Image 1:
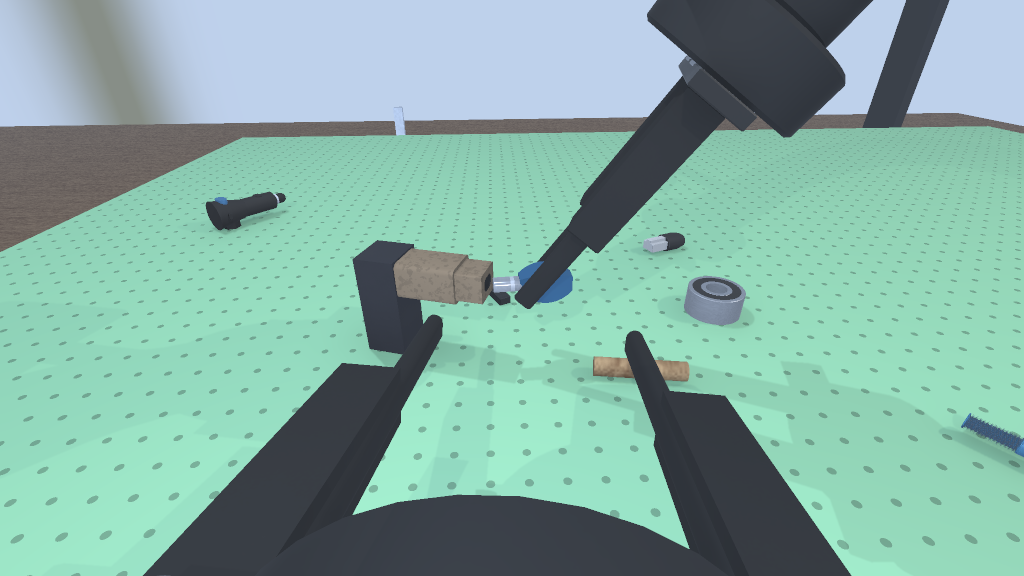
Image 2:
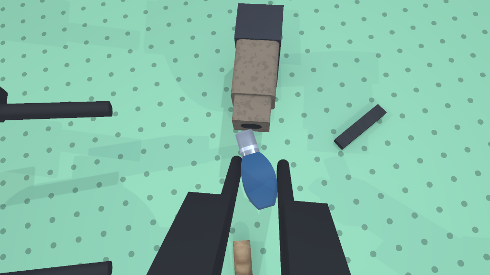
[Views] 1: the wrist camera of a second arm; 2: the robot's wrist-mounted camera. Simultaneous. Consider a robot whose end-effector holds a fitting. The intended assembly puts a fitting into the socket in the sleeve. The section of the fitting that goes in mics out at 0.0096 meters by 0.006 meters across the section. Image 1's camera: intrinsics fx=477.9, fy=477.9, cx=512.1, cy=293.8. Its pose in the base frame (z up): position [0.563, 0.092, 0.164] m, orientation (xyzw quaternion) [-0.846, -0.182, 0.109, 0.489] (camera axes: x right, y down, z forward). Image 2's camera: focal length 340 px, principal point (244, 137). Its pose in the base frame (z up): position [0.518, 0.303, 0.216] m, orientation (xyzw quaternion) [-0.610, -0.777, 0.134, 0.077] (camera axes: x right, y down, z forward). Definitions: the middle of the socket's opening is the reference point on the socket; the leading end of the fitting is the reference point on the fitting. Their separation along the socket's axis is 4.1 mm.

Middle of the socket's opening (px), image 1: (487, 282)
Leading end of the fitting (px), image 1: (493, 285)
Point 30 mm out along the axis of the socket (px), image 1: (544, 289)
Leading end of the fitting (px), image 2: (243, 132)
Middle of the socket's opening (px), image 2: (251, 126)
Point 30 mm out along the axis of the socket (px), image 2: (246, 182)
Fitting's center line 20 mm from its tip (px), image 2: (254, 168)
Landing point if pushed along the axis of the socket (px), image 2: (244, 125)
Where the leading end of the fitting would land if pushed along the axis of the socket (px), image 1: (485, 284)
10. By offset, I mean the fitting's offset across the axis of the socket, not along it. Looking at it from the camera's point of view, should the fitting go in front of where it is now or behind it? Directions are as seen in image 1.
behind
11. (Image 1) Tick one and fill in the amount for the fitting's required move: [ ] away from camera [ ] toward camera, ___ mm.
Away from camera, 3.5 mm
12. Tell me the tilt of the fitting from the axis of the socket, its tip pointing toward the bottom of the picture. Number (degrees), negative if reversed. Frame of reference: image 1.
11
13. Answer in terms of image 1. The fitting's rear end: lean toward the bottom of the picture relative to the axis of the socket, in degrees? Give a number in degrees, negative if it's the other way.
-11
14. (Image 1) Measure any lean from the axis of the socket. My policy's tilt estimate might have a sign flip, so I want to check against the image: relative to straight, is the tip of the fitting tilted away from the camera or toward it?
The tip is tilted toward the camera.
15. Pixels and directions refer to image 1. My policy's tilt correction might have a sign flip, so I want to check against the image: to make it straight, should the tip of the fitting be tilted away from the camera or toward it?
The tip should be tilted away from the camera.
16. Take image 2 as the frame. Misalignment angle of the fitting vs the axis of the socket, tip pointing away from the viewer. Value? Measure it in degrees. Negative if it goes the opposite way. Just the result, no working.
2
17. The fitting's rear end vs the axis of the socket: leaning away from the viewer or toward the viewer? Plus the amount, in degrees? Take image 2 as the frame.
Toward, 2°
